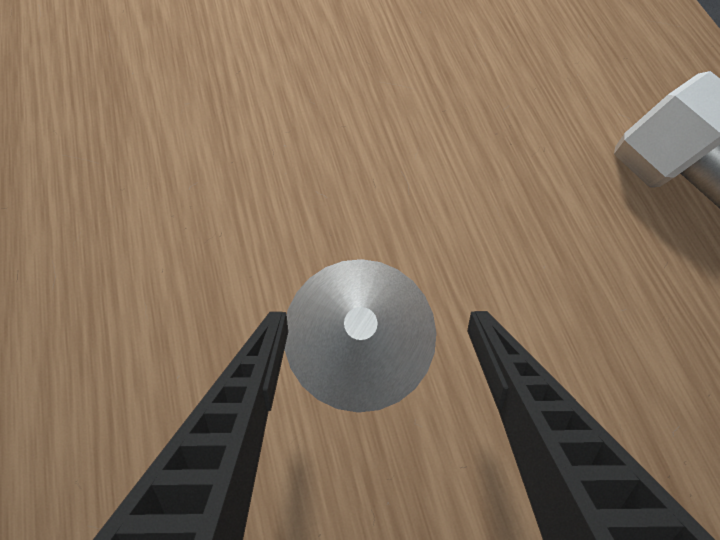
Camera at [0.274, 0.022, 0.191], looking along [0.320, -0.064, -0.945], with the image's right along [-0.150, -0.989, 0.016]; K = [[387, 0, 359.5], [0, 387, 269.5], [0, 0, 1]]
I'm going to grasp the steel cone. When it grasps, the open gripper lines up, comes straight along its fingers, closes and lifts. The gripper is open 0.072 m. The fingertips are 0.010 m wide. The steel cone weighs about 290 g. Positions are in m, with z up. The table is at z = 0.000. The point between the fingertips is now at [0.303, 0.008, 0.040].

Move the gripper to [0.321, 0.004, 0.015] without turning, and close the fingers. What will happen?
It slips out as the fingers close.

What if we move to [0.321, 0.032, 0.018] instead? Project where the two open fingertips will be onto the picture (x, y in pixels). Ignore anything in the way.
[240, 300] and [396, 299]

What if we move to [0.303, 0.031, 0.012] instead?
[248, 340] and [404, 340]

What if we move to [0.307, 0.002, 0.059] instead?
[295, 298] and [498, 298]

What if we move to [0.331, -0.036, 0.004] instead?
[380, 269] and [519, 269]
